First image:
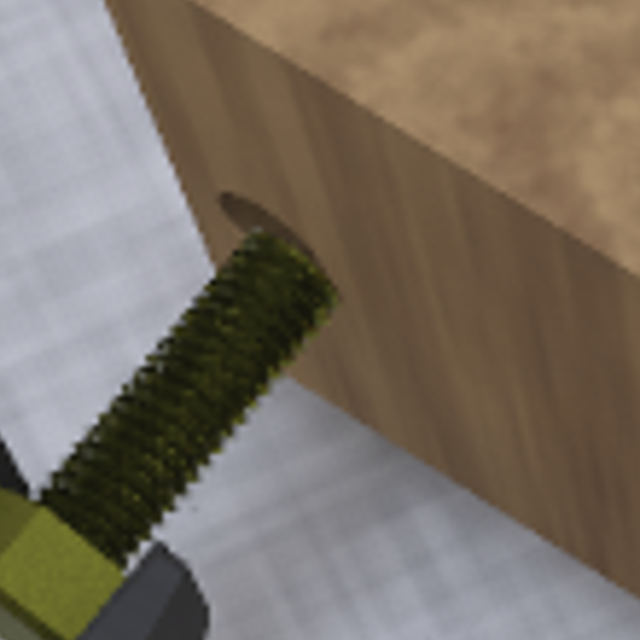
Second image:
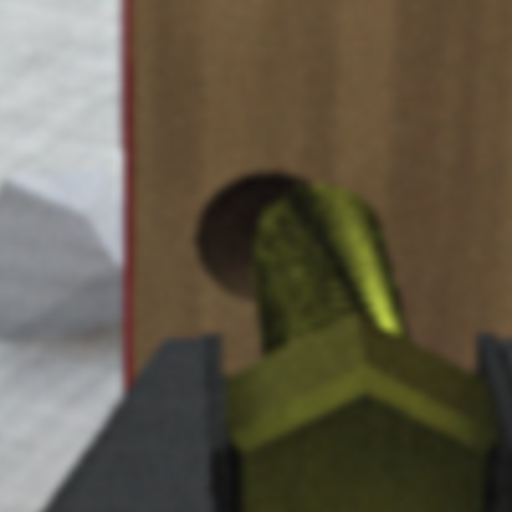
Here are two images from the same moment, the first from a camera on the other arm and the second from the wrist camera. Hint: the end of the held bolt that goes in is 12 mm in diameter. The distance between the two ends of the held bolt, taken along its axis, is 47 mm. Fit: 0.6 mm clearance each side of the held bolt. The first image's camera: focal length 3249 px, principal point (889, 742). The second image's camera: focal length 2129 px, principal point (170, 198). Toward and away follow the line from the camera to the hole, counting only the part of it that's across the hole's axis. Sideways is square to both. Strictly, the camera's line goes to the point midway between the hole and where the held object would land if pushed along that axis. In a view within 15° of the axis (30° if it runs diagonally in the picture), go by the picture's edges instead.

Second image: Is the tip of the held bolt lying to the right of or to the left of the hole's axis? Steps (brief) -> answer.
Tip at (318, 242), hole at (268, 238)
Gap along the axis ≈ 1.6 mm
Pushed straight in, it lands at (316, 235)
Its miss has a component of 48.5 px to the right
Scale that way ≈ 11.17 px/mm
Offset = 48.5 / 11.17 = 4.3 mm
Answer: right

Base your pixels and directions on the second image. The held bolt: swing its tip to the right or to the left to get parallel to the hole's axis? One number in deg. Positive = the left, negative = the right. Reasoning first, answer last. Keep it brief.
Tip at (318, 242)
30 mm back along its center line: (343, 400)
If it were straight, that would be at (346, 408)
The difference has a component of 1.5 px to the left
At about 13.19 px/mm, that's 1.5 / 13.19 = 0.1 mm
Its back end leans asin(0.1 / 30) = 0° that way
Answer: 0

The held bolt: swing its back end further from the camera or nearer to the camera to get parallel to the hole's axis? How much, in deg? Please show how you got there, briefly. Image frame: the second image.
Tip at (318, 242)
30 mm back along its center line: (343, 400)
If it were straight, that would be at (346, 408)
The difference has a component of 8.9 px nearer to the camera
At about 11.5 px/mm, that's 8.9 / 11.5 = 0.8 mm
Its back end leans asin(0.8 / 30) = 2° that way, so its tip points further from the camera
Answer: 2 degrees further

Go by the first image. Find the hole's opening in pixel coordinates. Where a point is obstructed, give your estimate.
(271, 236)

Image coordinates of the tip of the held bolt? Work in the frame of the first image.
(296, 268)

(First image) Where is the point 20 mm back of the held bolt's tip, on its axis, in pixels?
(173, 418)

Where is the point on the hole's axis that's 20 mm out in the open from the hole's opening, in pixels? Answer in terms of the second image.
(280, 342)

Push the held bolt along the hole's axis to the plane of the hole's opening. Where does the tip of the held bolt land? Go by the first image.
(305, 256)

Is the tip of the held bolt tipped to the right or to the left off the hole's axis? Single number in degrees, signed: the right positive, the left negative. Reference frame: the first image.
1
